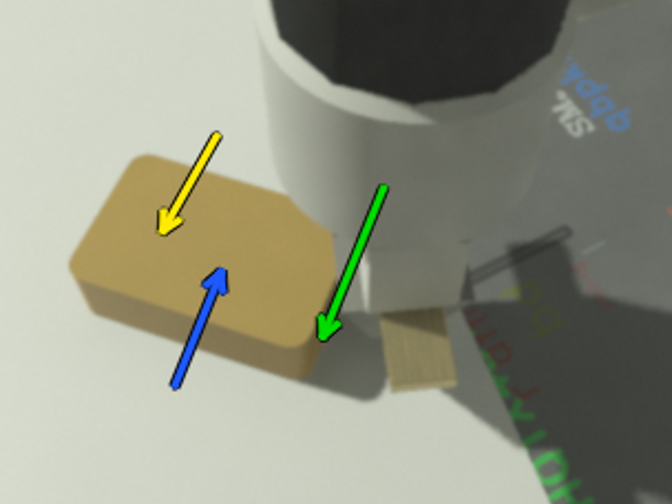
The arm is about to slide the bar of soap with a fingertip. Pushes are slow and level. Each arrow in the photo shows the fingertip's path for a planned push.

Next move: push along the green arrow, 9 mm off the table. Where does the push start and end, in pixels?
From [383, 187] to [322, 336]

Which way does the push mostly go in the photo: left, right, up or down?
down

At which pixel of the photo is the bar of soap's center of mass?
[219, 264]

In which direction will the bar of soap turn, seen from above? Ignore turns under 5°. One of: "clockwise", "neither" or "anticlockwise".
clockwise
